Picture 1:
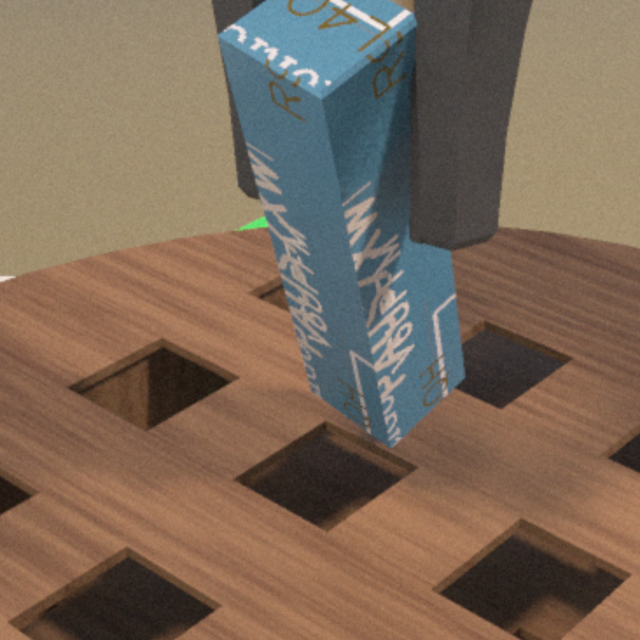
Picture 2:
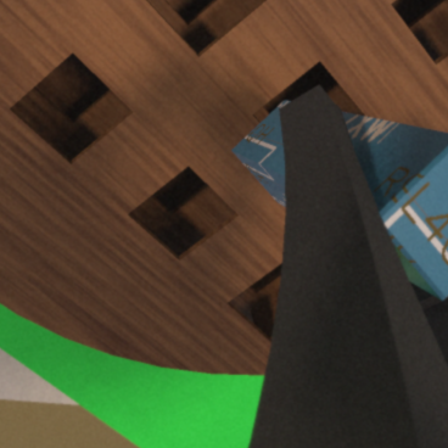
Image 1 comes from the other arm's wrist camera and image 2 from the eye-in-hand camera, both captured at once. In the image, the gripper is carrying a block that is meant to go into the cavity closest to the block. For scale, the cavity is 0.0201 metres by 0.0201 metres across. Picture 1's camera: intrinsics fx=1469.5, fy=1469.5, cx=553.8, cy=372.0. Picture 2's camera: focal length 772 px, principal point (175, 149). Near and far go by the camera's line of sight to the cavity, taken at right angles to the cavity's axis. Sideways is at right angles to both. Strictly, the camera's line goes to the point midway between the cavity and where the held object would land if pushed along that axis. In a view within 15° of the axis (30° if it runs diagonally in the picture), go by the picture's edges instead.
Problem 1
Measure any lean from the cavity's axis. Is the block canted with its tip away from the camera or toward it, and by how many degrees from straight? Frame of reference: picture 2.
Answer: Tip away from the camera, 15°
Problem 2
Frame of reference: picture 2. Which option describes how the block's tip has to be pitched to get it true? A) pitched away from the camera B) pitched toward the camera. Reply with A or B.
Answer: B
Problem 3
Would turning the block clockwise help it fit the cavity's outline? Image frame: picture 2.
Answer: No.
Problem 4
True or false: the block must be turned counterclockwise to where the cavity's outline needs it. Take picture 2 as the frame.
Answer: True
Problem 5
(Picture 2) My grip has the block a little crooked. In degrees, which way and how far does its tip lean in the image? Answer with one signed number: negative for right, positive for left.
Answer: 15°
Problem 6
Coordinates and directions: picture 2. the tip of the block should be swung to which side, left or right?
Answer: right
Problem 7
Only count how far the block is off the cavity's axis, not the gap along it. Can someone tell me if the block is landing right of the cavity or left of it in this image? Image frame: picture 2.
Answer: It's landing left of it.
